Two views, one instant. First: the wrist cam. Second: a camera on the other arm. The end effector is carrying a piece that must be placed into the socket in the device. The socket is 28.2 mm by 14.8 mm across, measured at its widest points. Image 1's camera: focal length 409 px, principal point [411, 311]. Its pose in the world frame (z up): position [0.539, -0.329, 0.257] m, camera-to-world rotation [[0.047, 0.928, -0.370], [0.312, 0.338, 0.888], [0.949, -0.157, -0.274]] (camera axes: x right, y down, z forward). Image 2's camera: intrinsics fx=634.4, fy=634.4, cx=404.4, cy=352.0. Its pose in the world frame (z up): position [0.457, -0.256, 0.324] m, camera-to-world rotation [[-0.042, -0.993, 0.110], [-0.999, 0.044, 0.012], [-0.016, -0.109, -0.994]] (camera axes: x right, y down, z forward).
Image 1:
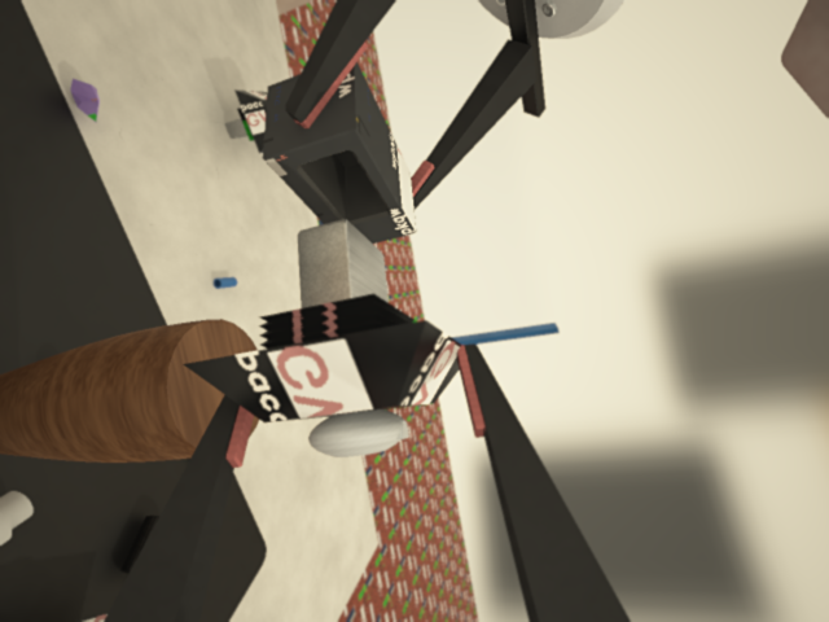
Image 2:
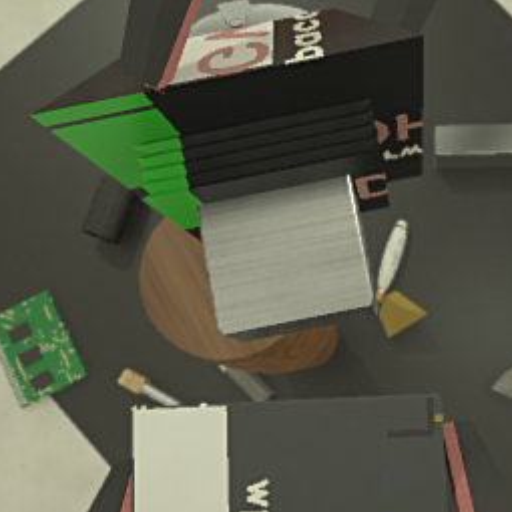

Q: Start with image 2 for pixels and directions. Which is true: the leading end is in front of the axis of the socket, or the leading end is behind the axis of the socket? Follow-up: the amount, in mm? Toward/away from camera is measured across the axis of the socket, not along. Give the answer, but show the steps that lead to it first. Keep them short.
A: Image 2: leading end at [303, 324], socket at [324, 398]
Image 1: leading end at [344, 242], socket at [348, 192]
Let g be the gap along the axis, d the offset away from image 2's camera, and s the offset to the right in image 2
s ≈ -3.3 mm
In image 2 it looks 13.7 mm out along the axis: 1.0 g - 0.01 d = 13.7
In image 1 it looks -1.6 mm across the axis (right is positive): -0.83 d - 0.56 s = -1.6
Solving: g = 13.7 mm, d = 4.2 mm
So: 4.2 mm behind
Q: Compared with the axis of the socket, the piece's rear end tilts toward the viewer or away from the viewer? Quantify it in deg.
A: 2° away
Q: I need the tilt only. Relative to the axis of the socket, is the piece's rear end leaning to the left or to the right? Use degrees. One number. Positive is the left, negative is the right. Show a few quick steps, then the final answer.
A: Leading end at [303, 324]
50 mm back along its center line: [256, 69]
If it were straight, that would be at [295, 63]
The difference has a component of 39.8 px to the left
At about 5.36 px/mm, that's 39.8 / 5.36 = 7.4 mm
Its rear end leans asin(7.4 / 50) = 9° that way, so its leading end points to the right
So: 9
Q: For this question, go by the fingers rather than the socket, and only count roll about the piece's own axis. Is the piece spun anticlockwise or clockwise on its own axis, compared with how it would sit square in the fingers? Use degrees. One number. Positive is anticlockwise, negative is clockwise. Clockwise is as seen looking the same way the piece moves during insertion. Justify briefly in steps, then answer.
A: Across its leading end, its midline runs from [233, 338] to [374, 310]
Square in the fingers, that would run from [242, 340] to [369, 308]
So it's rolled about 16° anticlockwise
So: 16
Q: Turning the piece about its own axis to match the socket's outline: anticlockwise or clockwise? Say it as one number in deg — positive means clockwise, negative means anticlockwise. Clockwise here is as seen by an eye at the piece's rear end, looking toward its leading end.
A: 0
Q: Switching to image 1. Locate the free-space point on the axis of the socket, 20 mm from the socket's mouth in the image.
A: [349, 252]
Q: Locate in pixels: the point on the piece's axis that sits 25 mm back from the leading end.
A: [351, 327]
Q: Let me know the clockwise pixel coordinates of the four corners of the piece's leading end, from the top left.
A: [298, 230], [345, 218], [382, 252], [342, 261]
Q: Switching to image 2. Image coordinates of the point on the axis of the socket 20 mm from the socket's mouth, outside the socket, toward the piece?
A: [321, 286]
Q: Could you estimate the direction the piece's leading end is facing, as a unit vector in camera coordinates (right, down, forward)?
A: [0.19, 0.98, -0.08]
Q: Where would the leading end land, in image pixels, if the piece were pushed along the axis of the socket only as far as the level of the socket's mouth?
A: [306, 399]
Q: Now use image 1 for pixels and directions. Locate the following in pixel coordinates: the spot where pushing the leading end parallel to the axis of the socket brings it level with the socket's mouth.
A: [343, 203]
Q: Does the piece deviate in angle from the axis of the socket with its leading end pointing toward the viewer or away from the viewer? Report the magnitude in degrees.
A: 8° toward
